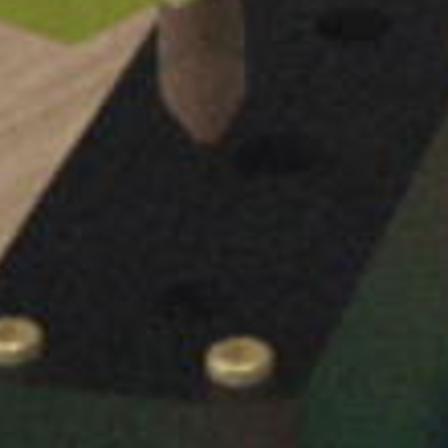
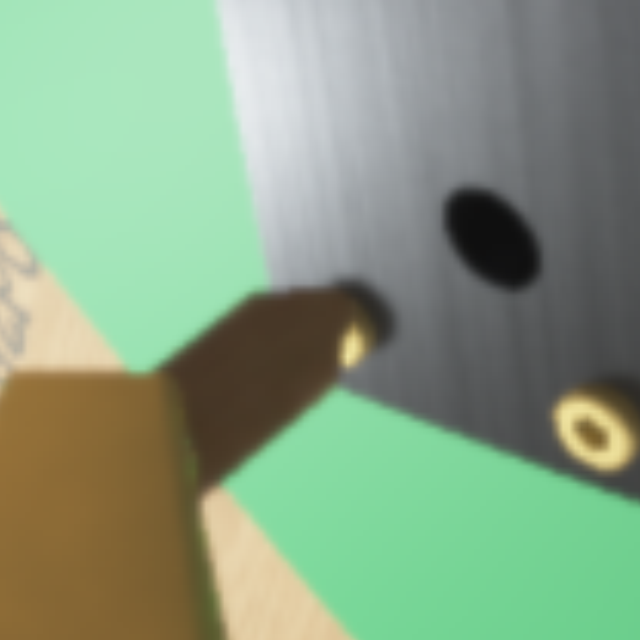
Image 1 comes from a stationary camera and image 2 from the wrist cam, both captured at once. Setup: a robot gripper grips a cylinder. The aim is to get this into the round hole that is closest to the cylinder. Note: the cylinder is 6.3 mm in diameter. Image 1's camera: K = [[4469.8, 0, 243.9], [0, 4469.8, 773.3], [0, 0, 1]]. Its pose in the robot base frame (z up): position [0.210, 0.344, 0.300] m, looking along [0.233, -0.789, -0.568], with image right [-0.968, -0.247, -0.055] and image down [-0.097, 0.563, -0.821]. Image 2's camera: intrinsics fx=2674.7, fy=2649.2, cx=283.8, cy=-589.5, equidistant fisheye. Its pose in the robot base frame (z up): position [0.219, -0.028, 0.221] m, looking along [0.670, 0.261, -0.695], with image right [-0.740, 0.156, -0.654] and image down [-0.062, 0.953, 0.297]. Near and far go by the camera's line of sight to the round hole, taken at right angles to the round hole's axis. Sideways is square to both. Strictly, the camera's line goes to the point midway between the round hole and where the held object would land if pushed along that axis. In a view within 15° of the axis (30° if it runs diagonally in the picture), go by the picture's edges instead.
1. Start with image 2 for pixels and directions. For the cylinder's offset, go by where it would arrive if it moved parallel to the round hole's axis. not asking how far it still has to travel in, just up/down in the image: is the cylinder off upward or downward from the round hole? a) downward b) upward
b
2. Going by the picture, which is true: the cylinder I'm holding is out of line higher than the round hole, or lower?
higher
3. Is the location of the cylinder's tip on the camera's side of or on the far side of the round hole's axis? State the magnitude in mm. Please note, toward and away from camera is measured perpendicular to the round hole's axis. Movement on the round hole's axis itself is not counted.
3.1 mm to the camera's side
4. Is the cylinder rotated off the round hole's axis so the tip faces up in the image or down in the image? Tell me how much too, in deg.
1° up
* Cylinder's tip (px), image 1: [206, 137]
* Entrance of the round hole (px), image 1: [194, 300]
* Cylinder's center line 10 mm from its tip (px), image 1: [199, 18]
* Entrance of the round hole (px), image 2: [491, 238]
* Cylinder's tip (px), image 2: [339, 302]
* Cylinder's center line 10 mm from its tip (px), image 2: [202, 413]
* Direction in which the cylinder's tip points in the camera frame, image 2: [0.64, -0.31, 0.70]
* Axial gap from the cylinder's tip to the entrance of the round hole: 12.2 mm
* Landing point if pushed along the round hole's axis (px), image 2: [492, 182]
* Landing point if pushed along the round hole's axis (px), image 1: [215, 277]
